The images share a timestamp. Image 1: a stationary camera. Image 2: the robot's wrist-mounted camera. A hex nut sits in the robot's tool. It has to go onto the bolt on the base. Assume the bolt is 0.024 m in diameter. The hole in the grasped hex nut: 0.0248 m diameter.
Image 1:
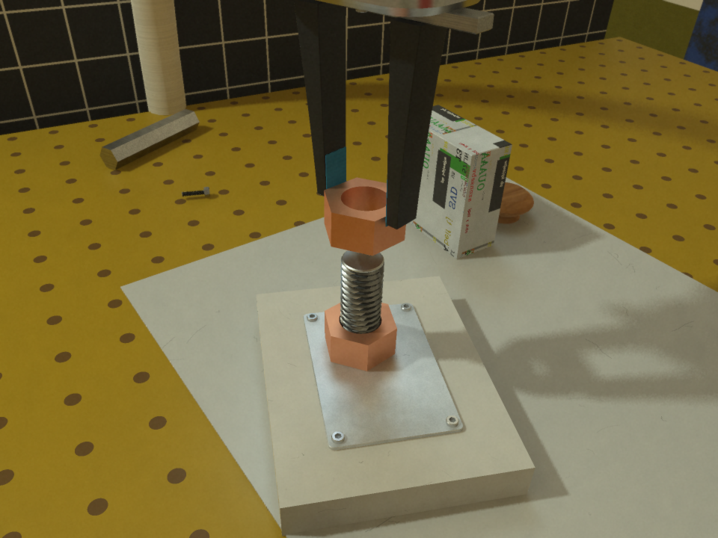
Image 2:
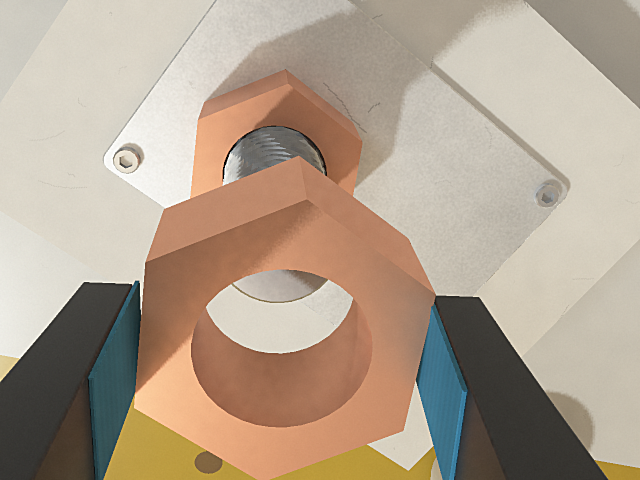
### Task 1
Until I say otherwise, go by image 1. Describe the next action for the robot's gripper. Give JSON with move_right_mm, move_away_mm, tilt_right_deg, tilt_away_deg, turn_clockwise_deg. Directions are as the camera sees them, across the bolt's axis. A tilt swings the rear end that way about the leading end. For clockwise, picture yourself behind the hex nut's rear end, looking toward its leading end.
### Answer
{"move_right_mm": 0.0, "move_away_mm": -0.3, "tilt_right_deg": 0, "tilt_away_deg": 0, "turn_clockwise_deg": 0}
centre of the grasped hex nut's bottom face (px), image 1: (363, 232)
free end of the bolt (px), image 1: (362, 258)
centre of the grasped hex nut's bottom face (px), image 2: (279, 286)
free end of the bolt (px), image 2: (278, 248)
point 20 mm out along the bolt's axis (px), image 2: (280, 297)
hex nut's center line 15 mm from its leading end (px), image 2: (281, 332)
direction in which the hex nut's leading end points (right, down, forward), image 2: [-0.08, -0.38, 0.92]
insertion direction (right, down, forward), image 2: [-0.07, -0.38, 0.92]
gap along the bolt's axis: 16.6 mm
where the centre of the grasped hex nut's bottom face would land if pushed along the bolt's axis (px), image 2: (277, 247)
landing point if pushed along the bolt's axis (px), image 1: (362, 257)
